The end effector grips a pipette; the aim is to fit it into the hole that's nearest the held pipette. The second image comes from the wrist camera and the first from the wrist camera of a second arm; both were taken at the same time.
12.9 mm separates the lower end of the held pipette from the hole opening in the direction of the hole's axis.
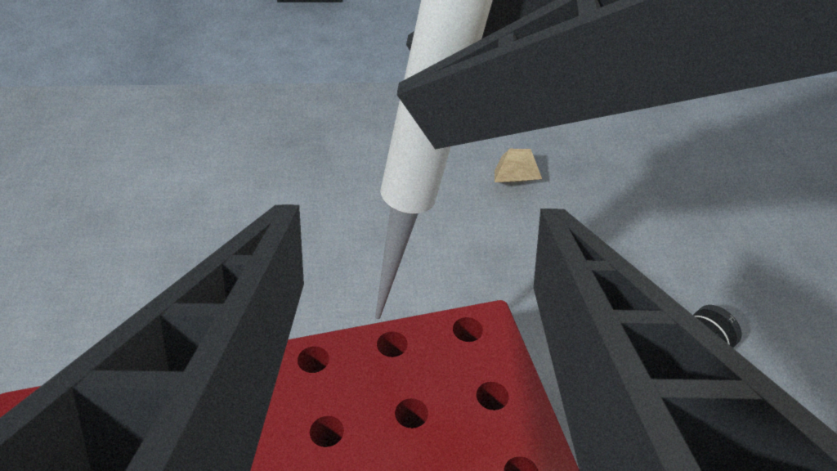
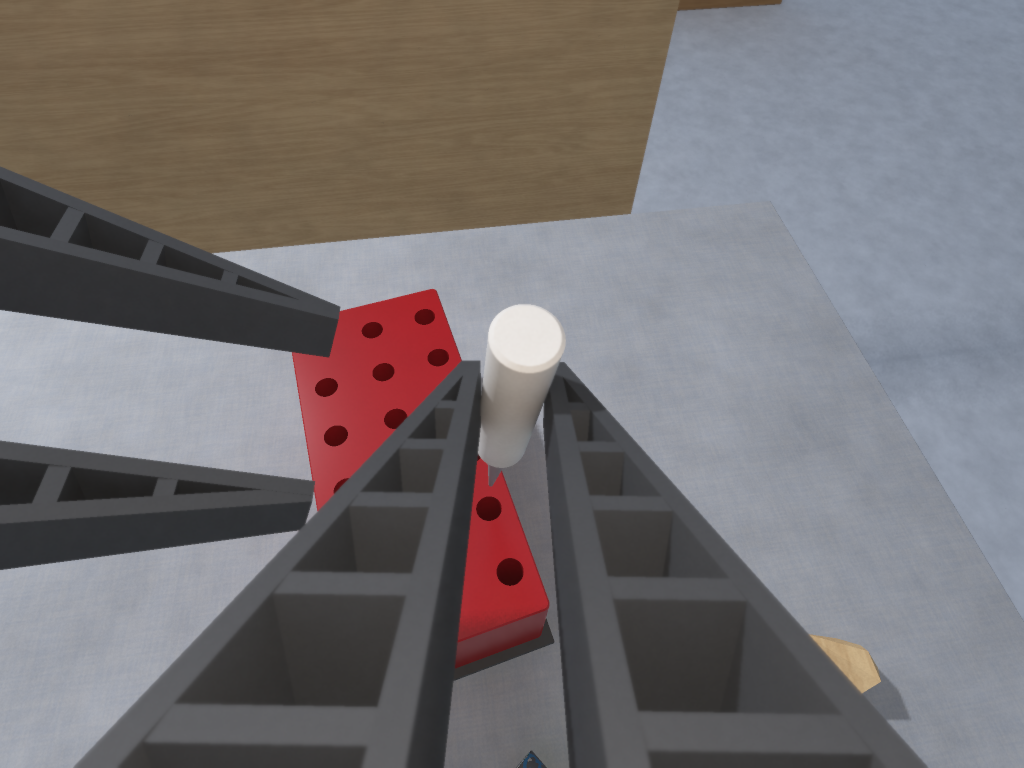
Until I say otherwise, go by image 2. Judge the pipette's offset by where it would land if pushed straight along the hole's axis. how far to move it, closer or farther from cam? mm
closer, 4.7 mm

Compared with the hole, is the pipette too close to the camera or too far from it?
Too far

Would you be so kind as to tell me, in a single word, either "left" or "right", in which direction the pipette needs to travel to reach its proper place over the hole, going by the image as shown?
left

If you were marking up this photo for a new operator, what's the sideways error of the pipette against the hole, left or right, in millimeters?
Right, 1.4 mm

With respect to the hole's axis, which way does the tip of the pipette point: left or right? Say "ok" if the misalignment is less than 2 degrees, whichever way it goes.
left

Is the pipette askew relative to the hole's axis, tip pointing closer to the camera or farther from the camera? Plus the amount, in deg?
farther, 9.6 degrees

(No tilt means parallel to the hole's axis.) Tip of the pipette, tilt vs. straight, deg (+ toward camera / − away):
-9.6°

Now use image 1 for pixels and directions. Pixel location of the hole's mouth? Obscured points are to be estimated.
(392, 344)

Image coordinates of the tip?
(377, 317)

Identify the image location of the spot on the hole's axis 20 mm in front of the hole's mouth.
(392, 306)

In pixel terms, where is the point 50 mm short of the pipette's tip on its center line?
(407, 197)

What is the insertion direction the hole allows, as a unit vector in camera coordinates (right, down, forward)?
[-0.03, 0.69, 0.72]

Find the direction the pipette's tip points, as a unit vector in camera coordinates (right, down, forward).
[-0.20, 0.73, 0.66]

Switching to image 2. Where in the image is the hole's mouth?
(488, 508)

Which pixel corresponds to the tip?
(490, 484)

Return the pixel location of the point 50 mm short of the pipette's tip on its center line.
(500, 444)

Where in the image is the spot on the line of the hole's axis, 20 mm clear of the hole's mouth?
(487, 488)

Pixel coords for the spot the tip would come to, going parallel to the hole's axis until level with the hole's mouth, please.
(491, 497)

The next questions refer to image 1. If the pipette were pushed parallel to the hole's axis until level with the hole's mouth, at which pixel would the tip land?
(378, 340)
